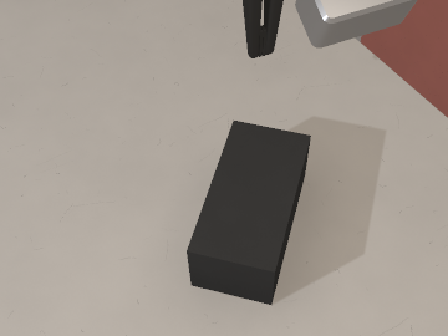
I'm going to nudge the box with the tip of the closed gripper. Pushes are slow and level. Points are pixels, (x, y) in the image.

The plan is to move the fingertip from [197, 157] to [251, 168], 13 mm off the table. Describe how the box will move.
It slides, and turns clockwise by about 20° (seen from above).
